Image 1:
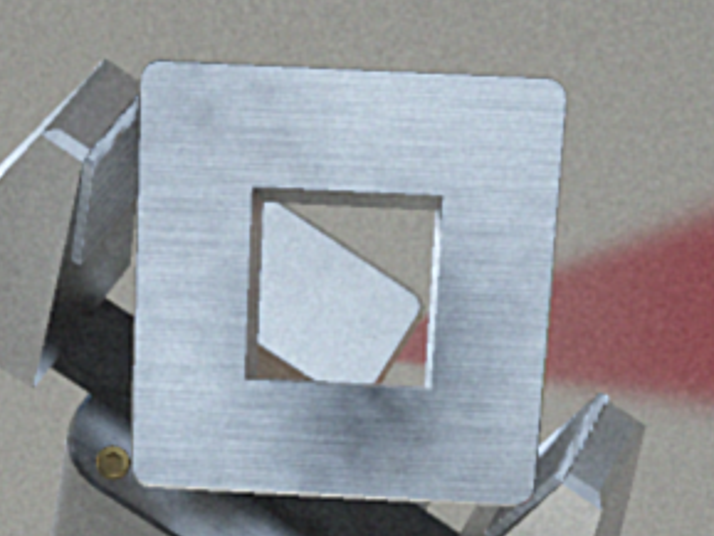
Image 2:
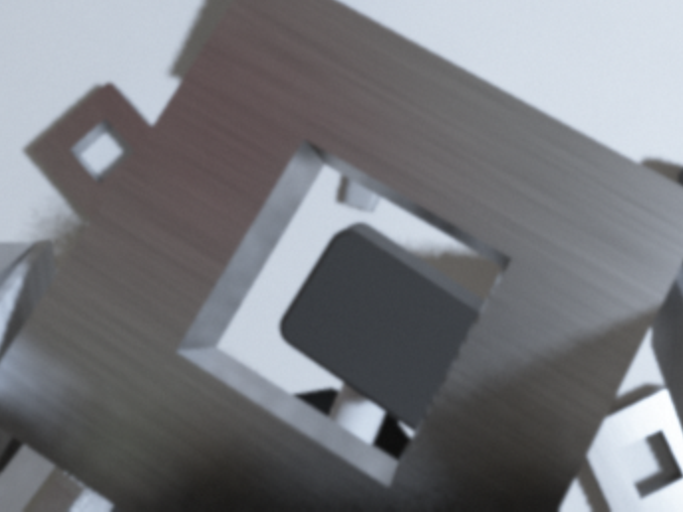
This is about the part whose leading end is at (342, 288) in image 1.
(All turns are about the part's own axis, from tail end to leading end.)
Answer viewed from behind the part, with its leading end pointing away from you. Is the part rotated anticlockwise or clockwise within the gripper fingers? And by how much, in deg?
clockwise, 30 deg
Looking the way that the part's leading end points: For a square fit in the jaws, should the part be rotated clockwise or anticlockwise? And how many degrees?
anticlockwise, 30 deg
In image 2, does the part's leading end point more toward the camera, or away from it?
away
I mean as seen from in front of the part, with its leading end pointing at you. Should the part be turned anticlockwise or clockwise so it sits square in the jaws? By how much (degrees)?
clockwise, 30 deg
